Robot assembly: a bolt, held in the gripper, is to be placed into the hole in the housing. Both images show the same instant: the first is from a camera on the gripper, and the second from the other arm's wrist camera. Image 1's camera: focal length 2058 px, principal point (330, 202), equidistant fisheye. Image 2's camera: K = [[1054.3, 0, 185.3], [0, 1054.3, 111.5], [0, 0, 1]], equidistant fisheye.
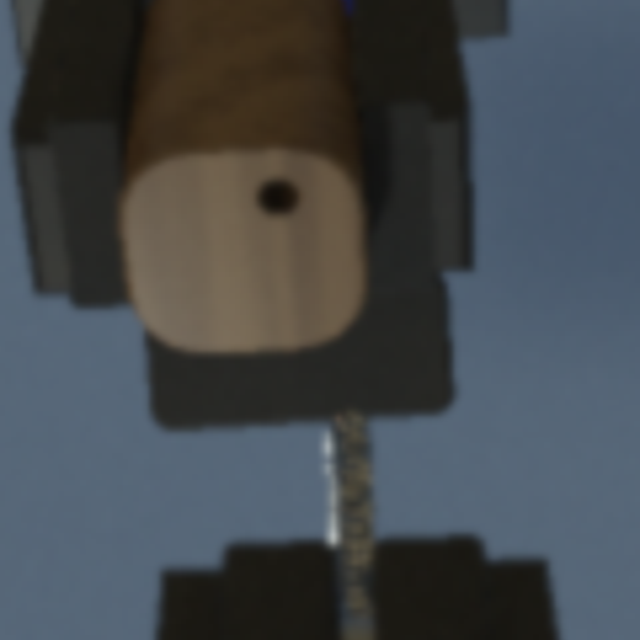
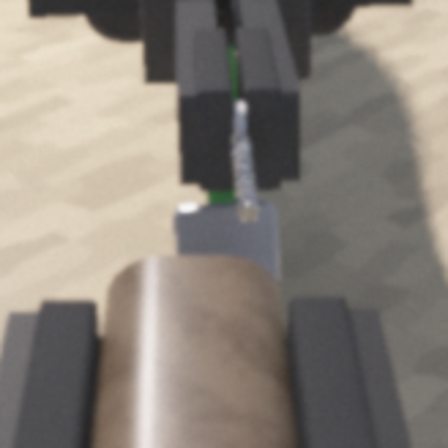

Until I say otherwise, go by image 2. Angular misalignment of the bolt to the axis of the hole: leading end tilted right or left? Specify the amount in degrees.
right, 1°
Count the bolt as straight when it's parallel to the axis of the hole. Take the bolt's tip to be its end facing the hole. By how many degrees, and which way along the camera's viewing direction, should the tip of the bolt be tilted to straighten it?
3° away from the camera
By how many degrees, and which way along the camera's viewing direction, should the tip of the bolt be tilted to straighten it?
3° away from the camera
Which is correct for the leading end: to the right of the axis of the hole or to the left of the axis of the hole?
right
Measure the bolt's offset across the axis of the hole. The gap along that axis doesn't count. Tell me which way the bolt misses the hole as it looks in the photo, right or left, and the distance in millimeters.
Right, 6.7 millimeters
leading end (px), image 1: (350, 430)
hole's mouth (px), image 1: (278, 197)
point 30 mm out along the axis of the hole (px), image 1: (277, 350)
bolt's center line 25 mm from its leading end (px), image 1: (355, 599)
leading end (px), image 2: (248, 213)
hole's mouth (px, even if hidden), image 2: (220, 357)
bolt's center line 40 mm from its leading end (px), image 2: (238, 127)
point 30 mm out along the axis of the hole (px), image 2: (216, 253)
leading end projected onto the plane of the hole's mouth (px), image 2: (262, 356)
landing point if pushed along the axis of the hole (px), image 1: (339, 195)
